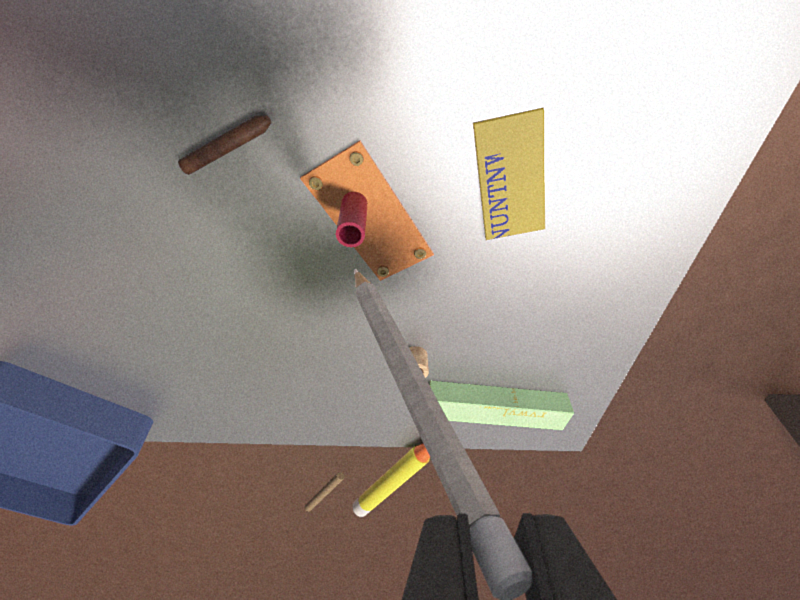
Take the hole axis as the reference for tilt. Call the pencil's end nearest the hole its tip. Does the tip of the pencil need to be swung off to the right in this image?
Yes.

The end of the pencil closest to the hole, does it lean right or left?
It leans left.

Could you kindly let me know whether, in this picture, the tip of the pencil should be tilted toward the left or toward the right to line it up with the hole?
The tip should be tilted toward the right.

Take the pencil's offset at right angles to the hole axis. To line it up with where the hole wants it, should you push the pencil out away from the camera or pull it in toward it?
Push out

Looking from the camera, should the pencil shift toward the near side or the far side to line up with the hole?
Far side

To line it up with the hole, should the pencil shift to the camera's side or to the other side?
the other side

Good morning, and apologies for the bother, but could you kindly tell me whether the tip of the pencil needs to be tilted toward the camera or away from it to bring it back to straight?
Toward

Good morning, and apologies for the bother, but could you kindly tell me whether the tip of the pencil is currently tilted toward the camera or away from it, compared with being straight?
Away

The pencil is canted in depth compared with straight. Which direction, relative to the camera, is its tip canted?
Away from the camera

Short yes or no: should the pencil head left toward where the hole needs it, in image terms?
Yes

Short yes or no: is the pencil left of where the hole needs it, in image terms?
No

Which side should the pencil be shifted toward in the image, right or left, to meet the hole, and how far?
Left, 3.7 mm
